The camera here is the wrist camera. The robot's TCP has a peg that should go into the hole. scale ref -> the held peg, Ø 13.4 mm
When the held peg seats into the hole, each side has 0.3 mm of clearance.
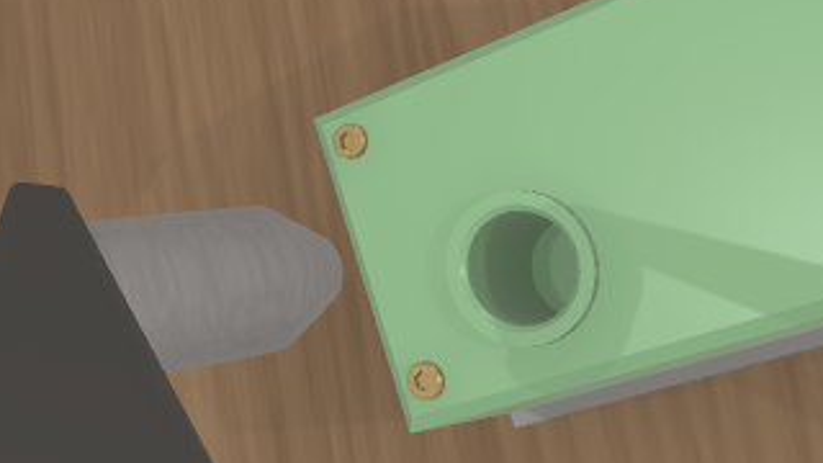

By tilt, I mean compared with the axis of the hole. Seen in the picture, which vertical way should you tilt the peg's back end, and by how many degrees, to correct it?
Up, 5°

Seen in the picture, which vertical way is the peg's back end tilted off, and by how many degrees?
Down, 5°

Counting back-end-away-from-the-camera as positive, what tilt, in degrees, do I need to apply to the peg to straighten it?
-11 degrees
